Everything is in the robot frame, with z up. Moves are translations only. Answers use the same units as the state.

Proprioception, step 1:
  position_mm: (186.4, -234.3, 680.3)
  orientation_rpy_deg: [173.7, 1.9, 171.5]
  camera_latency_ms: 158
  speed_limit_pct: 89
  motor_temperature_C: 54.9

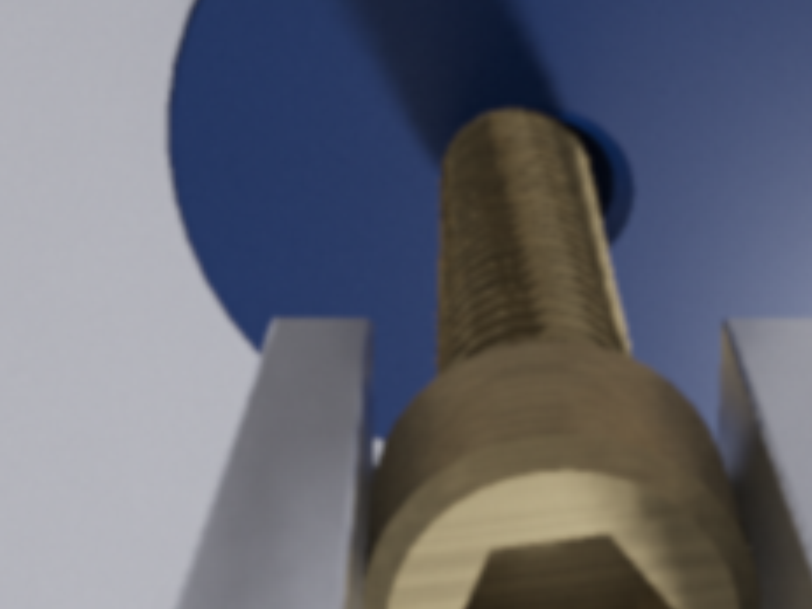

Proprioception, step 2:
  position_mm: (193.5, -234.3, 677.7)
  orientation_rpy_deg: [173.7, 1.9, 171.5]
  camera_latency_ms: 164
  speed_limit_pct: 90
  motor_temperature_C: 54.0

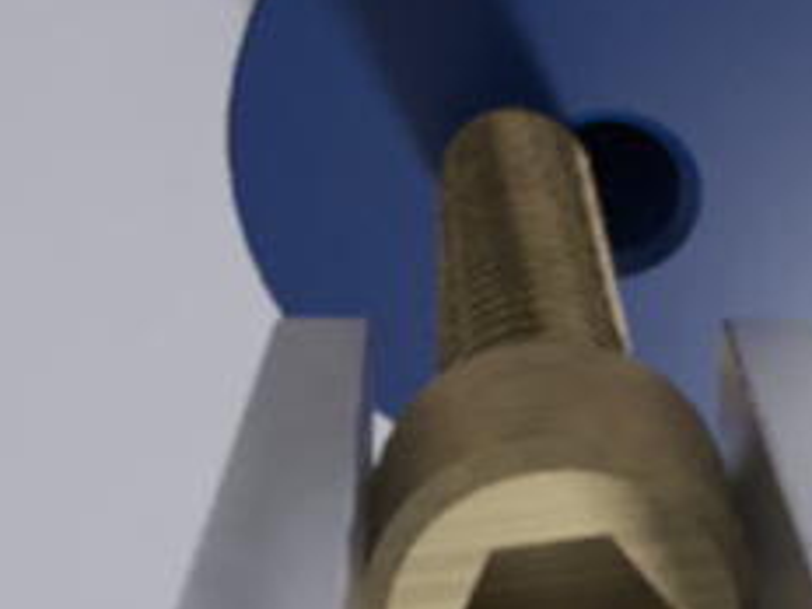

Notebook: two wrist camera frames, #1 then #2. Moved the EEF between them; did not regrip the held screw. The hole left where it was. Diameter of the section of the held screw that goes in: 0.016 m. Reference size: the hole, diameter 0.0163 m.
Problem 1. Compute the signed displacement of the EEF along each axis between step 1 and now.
(7.1, 0.0, -2.6)

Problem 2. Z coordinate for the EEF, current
677.7 mm
